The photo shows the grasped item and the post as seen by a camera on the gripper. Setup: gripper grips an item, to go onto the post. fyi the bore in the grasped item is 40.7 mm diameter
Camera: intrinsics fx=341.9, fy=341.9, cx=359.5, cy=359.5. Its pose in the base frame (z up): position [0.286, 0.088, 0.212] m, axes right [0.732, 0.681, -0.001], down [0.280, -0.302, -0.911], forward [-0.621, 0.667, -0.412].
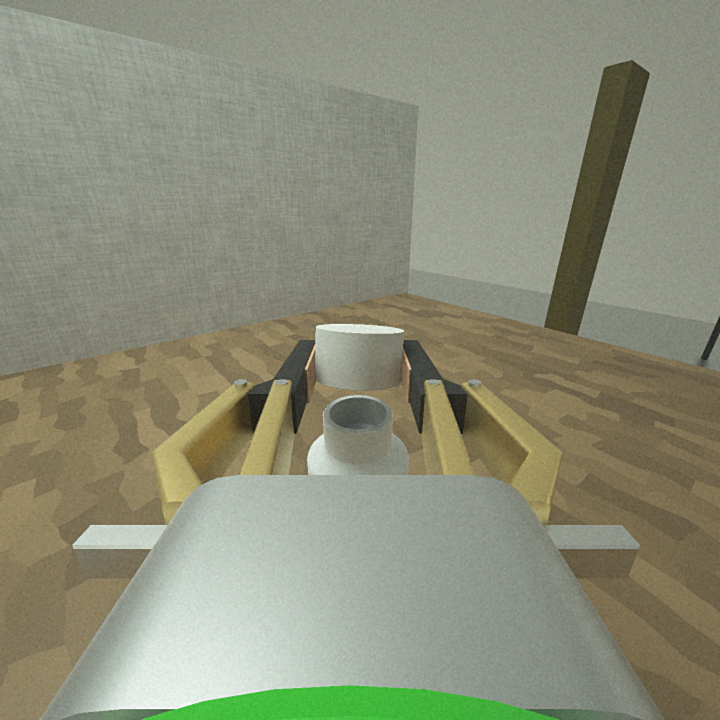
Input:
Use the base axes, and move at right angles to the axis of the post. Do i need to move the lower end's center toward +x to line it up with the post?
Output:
no

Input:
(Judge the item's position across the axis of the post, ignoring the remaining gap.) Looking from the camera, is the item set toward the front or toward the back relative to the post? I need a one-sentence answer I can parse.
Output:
It is set toward the front.

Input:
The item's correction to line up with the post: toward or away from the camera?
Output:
Away

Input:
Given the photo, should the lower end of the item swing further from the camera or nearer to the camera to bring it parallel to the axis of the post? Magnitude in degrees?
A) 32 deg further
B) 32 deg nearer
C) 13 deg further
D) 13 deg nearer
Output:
C

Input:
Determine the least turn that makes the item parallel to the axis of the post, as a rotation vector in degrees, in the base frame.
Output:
[12, 7, 0]

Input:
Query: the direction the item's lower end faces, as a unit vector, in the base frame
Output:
[0.12, -0.20, -0.97]

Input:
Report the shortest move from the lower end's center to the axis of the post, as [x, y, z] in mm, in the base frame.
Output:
[-3.6, 3.9, 0.0]

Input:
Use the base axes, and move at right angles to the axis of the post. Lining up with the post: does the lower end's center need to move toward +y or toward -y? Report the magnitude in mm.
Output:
3.9 mm +y
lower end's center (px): [357, 379]
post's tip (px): [357, 412]
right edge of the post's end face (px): [391, 411]
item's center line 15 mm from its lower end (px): [359, 349]
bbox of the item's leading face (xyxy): [314, 369, 400, 391]
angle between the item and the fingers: 99 deg
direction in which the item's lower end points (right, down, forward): [-0.05, 0.98, 0.19]
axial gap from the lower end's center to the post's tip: 23.3 mm
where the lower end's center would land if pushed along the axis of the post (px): [357, 417]
